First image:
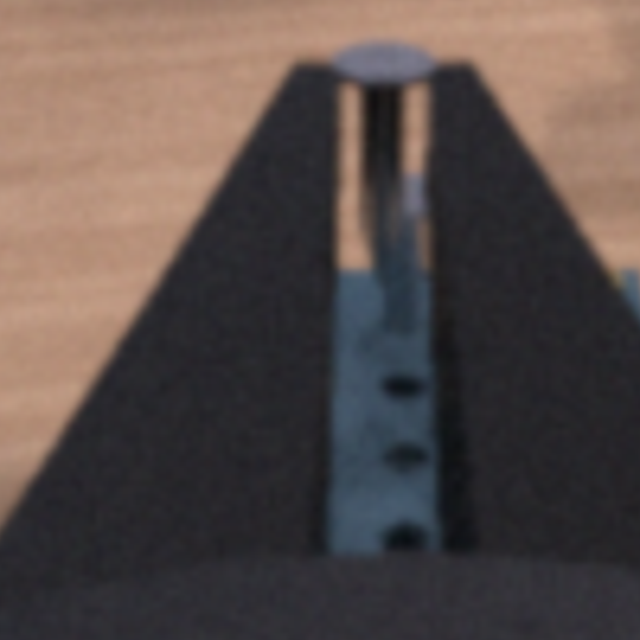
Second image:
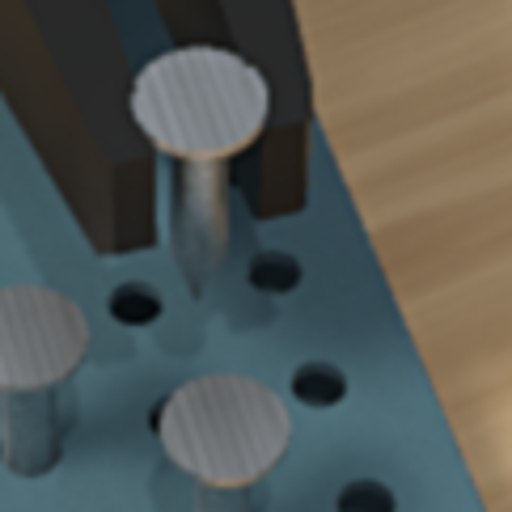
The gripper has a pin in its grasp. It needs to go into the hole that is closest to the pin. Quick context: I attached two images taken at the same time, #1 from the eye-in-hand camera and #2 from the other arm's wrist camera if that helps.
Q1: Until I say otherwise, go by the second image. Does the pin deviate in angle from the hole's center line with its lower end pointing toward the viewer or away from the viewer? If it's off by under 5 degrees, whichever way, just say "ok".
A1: ok

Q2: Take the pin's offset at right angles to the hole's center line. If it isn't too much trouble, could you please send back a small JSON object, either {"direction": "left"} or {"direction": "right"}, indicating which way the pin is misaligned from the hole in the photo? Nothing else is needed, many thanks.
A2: {"direction": "right"}

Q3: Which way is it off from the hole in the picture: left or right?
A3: Right

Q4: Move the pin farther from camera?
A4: No

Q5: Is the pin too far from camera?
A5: Yes
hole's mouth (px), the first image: (403, 386)
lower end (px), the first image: (381, 286)
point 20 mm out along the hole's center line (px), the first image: (403, 240)
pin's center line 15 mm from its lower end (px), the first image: (382, 169)
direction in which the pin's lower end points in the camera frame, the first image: [-0.01, 0.91, 0.42]
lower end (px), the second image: (198, 298)
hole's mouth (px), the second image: (176, 418)
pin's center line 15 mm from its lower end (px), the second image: (199, 197)
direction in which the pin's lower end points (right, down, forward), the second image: [-0.04, 0.59, 0.81]
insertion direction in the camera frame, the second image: [-0.05, 0.60, 0.80]
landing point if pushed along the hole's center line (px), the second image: (195, 393)
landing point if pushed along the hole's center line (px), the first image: (382, 397)
